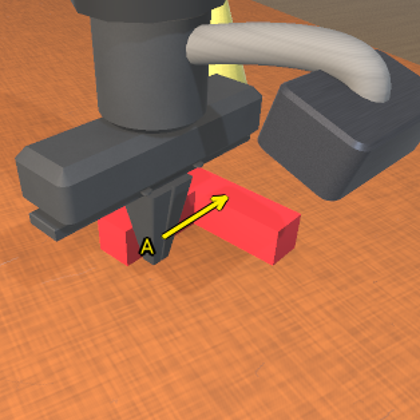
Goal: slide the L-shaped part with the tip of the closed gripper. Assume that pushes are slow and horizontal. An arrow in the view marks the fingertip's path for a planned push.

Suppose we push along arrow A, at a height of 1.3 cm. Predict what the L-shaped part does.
It slides along with almost no turn.

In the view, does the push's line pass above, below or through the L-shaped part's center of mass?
Through it

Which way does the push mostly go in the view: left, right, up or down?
right
